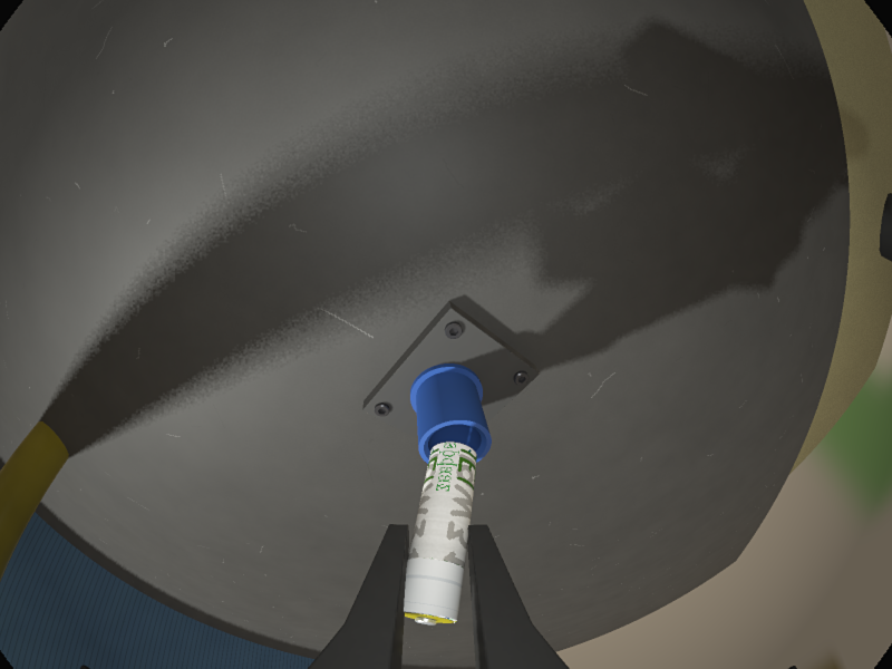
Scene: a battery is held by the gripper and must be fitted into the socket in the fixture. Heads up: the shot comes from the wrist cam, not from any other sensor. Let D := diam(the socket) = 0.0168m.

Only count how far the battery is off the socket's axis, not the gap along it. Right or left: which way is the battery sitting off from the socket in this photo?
left

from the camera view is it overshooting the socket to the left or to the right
to the left

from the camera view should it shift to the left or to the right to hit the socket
to the right

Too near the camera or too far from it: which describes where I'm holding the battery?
Too far from it.

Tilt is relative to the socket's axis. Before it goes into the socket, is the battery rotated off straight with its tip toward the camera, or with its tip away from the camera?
It's rotated with its tip toward the camera.

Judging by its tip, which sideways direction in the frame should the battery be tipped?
Left
